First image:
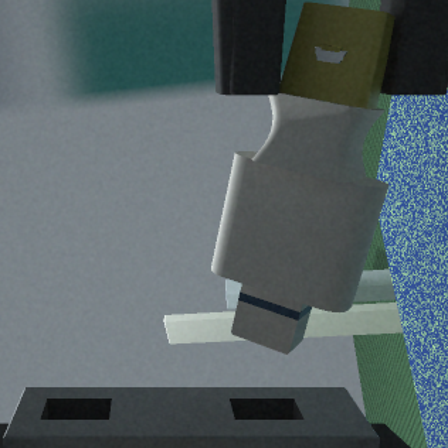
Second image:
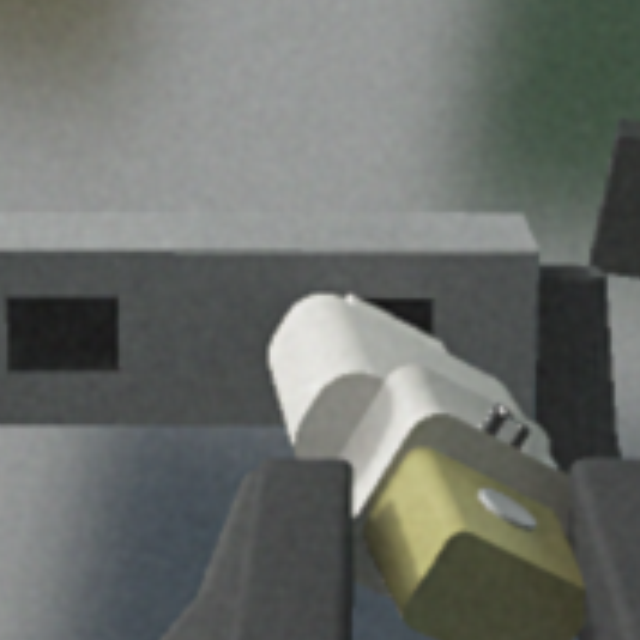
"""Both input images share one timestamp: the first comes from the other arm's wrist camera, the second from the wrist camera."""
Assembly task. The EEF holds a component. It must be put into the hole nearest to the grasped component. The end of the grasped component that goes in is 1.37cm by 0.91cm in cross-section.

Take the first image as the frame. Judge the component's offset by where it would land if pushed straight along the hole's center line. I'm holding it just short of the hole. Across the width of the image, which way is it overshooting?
To the left.
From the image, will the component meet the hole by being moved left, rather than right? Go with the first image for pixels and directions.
No
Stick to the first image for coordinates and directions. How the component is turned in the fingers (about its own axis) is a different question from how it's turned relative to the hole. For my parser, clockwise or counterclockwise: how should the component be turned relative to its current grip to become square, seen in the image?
counterclockwise
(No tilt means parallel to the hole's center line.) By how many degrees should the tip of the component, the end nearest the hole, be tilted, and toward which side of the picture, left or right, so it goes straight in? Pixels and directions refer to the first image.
10° to the right
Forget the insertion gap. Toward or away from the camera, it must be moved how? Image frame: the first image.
Toward the camera
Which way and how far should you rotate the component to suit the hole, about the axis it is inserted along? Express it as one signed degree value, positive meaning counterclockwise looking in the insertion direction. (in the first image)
+31°
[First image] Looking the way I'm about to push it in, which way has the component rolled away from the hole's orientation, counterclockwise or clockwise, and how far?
Clockwise, 31°.
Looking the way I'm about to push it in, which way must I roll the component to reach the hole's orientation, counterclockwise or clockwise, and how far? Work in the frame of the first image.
Counterclockwise, 31°.
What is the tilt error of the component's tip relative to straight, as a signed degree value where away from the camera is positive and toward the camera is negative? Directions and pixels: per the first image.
+2°
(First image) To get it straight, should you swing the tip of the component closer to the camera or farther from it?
closer
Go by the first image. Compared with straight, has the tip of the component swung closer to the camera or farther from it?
farther
